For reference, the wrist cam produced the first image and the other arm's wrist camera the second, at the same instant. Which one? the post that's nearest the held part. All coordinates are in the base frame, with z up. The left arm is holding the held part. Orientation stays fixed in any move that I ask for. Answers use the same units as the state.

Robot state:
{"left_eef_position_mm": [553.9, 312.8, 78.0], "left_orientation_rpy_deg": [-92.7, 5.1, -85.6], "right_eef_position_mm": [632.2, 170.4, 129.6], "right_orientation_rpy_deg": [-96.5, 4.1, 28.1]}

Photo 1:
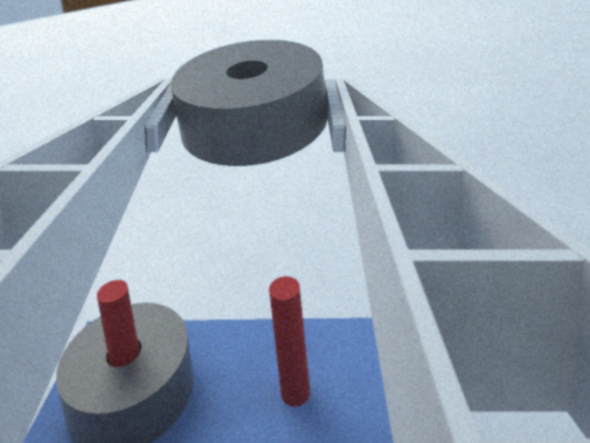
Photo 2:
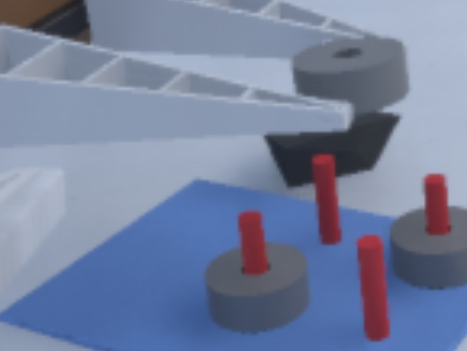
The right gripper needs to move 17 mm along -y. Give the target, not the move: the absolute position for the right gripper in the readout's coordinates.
[632.2, 153.4, 129.6]
